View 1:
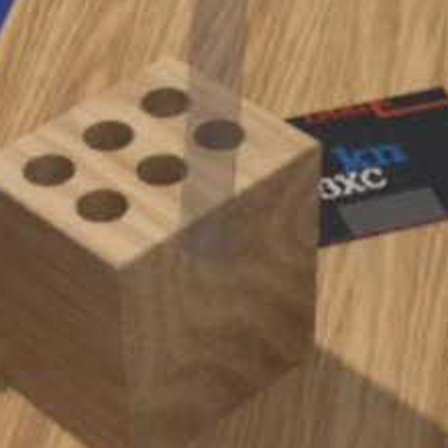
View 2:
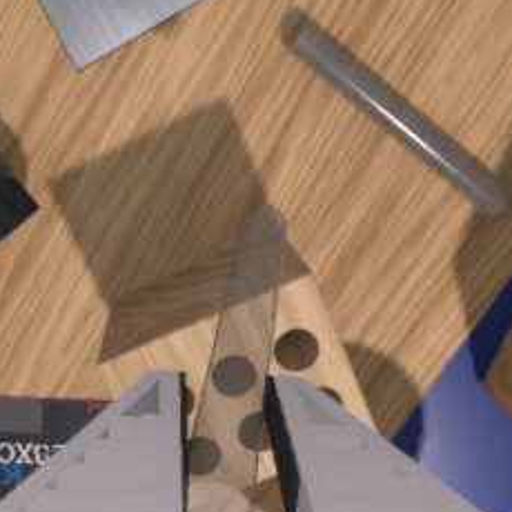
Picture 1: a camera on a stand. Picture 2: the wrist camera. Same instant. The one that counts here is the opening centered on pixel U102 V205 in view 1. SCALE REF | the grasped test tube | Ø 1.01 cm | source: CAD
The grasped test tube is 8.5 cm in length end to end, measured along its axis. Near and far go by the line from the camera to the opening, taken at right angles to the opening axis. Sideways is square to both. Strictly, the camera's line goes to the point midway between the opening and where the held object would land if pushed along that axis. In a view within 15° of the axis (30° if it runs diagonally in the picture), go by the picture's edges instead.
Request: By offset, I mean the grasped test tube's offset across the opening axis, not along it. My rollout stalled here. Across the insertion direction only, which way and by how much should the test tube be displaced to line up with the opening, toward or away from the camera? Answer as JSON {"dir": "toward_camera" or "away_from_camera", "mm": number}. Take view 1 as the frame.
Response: {"dir": "away_from_camera", "mm": 29}
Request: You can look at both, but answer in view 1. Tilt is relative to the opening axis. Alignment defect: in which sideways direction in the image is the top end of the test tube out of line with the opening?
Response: Right
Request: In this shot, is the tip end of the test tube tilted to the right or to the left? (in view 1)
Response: It's tilted to the left.
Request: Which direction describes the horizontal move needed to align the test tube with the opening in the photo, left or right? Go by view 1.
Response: Left
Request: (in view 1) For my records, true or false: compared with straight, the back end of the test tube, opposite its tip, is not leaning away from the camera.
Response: False
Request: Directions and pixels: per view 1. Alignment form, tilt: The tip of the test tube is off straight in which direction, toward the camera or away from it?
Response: The tip is off straight by 19° toward the camera.
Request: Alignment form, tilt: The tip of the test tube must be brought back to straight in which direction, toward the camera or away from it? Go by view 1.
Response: The tip must be brought back 19° away from the camera.
